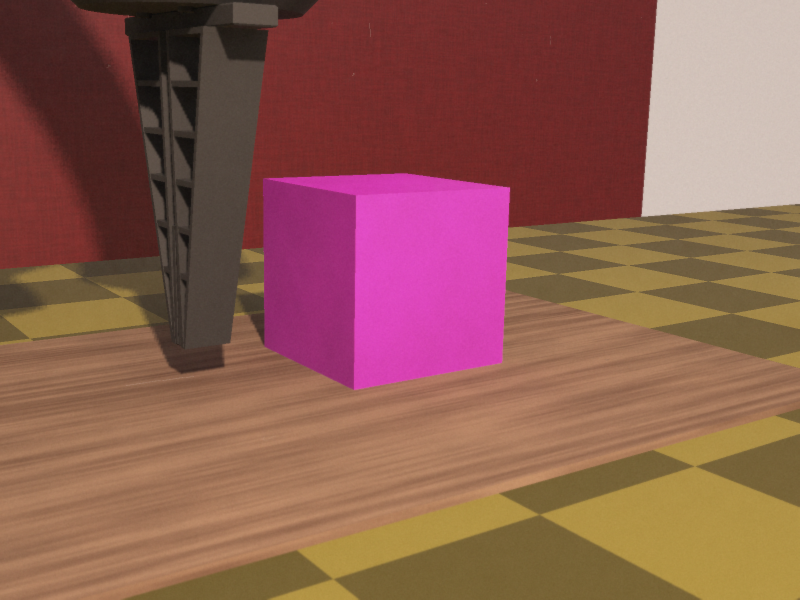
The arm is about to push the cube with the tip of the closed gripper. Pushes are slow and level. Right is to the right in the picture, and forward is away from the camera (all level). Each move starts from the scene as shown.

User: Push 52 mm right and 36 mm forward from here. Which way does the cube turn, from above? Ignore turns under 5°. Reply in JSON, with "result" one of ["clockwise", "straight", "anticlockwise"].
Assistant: {"result": "straight"}

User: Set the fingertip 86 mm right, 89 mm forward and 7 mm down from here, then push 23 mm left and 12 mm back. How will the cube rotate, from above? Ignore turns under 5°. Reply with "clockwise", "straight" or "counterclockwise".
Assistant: counterclockwise

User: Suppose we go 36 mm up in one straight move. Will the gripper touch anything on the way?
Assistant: No.

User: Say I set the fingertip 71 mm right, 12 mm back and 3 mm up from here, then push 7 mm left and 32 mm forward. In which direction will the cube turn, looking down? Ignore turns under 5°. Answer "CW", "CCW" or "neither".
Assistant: neither

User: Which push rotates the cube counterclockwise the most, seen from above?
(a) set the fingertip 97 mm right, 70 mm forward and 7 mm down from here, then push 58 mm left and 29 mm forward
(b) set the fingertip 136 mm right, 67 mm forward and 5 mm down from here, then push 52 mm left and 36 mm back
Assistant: (a)
